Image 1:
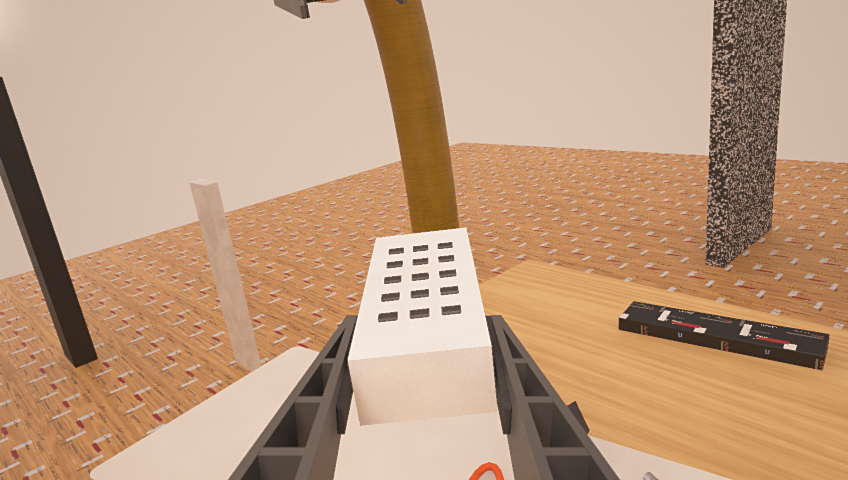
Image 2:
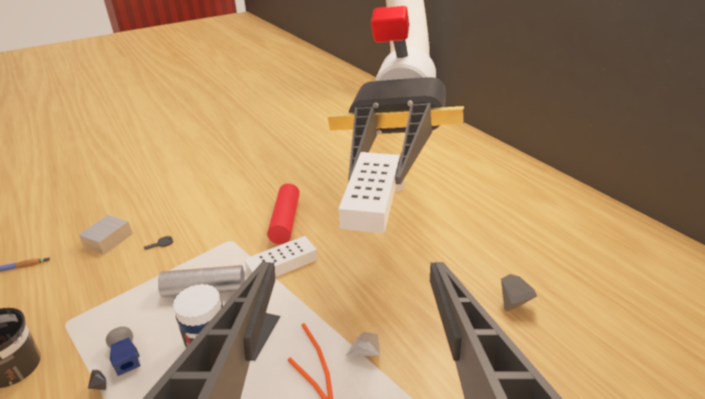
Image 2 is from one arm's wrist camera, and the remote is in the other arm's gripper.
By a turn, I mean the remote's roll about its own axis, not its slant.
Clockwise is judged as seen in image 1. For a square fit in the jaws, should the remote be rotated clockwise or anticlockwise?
Clockwise
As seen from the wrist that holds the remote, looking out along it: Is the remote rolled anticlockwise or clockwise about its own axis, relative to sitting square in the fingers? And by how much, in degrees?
Anticlockwise, 7°
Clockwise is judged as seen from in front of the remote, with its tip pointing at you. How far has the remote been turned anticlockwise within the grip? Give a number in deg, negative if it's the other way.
-7
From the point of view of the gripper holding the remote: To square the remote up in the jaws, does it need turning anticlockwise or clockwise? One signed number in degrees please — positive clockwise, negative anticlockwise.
7
